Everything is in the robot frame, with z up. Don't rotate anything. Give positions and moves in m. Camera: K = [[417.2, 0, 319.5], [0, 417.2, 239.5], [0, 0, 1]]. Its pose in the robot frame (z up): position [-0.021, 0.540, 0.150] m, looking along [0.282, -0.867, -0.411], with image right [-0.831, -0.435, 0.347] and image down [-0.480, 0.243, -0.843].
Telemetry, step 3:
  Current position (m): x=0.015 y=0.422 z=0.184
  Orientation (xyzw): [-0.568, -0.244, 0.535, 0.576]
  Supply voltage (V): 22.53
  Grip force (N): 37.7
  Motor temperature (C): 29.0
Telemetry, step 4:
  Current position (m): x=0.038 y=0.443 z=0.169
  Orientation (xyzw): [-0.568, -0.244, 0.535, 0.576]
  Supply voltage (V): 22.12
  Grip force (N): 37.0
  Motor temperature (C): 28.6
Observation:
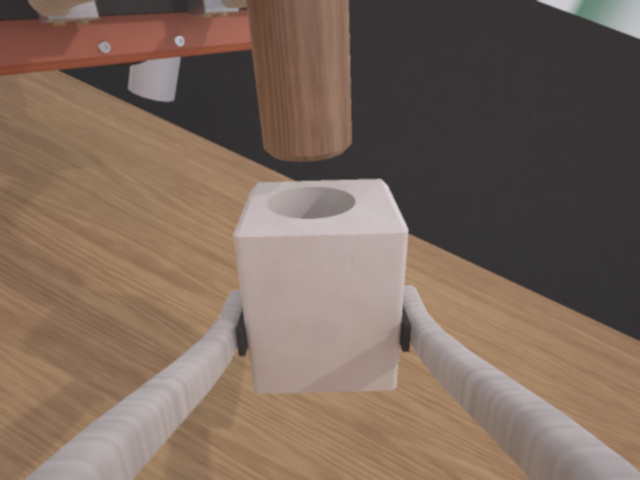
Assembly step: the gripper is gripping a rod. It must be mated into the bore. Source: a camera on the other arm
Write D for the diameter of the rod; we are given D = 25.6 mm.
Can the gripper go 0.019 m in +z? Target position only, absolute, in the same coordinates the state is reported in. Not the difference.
x=0.038 y=0.443 z=0.188
